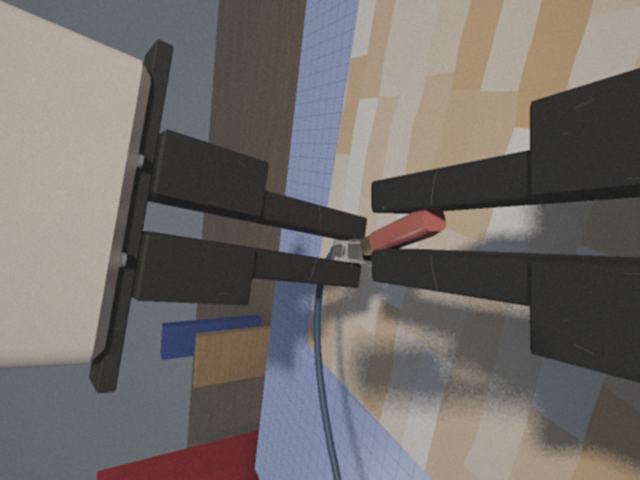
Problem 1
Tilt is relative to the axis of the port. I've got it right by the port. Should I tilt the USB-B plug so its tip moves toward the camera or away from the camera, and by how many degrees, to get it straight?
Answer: Tip toward the camera, 14°
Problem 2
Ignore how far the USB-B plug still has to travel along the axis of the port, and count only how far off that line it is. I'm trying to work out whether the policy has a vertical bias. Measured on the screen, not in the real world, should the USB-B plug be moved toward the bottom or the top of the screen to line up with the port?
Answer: Bottom
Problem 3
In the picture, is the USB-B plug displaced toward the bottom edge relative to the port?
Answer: No
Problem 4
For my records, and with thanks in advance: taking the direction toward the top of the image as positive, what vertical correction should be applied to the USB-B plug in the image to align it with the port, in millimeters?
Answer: -2.6 mm
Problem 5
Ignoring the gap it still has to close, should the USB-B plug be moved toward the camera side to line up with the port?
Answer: No
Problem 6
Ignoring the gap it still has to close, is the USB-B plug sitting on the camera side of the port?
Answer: Yes
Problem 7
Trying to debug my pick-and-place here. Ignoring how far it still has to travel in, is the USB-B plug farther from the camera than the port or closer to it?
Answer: Closer
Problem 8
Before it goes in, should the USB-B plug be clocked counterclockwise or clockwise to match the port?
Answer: clockwise
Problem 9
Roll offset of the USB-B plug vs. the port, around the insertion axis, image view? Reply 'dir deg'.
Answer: ccw 9
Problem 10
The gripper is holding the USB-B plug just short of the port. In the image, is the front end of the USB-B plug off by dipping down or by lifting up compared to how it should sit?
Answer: down
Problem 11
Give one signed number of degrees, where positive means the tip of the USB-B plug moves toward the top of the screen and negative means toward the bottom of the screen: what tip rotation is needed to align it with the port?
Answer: 12
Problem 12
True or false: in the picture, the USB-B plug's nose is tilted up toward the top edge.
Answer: False
